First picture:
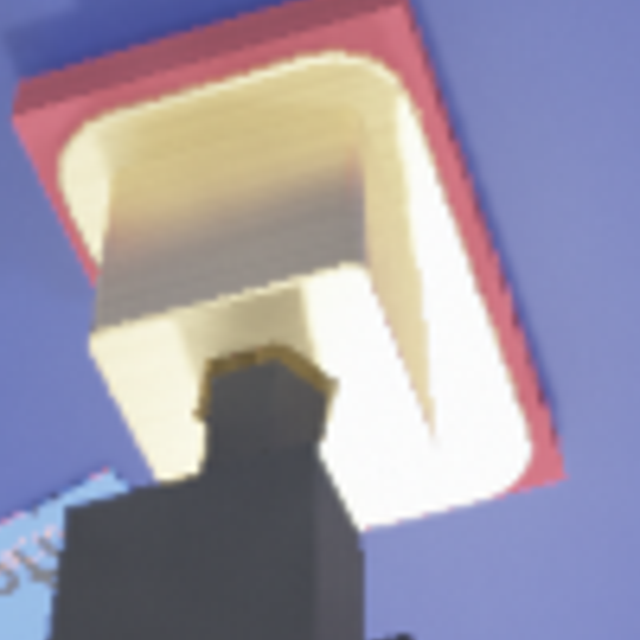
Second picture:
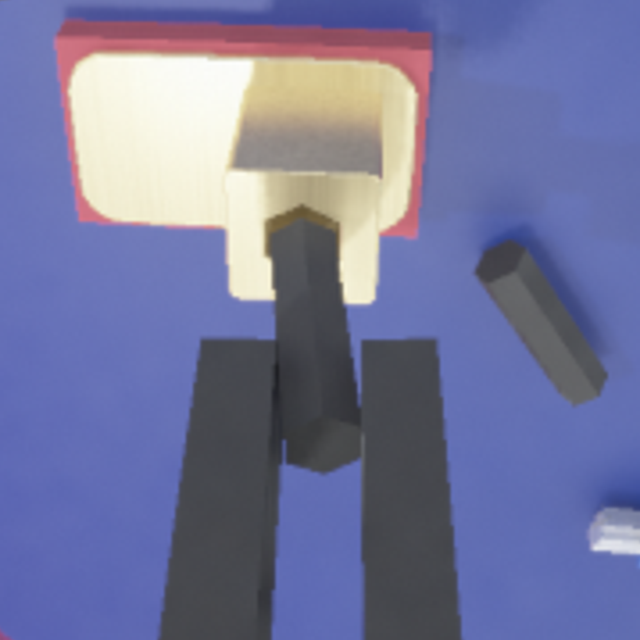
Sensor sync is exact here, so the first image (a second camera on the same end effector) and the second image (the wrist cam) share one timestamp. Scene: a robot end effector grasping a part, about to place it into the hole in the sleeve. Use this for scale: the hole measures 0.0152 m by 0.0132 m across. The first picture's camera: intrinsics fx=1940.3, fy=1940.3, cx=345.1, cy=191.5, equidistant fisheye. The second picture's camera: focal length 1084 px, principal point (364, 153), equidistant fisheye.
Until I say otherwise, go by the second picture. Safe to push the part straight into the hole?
No. Swing the part's back end 7.5 degrees left, pivoting on its tip. Then push it straight in.
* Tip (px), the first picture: (264, 412)
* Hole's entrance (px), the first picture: (266, 400)
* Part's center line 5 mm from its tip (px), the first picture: (262, 441)
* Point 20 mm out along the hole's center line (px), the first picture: (264, 542)
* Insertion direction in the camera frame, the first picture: [-0.02, -0.58, 0.82]
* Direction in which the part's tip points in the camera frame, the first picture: [0.02, -0.47, 0.88]
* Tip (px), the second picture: (302, 247)
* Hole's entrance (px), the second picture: (302, 240)
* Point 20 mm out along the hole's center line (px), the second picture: (293, 317)
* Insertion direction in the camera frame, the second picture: [0.02, -0.56, 0.83]
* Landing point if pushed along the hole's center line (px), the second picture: (303, 240)
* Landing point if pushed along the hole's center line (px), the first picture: (265, 399)
